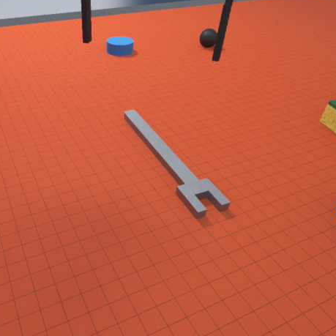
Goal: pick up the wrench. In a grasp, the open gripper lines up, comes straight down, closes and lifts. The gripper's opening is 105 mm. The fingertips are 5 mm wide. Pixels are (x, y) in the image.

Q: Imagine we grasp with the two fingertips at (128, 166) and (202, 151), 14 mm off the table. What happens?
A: The fingers miss it, and close on air.
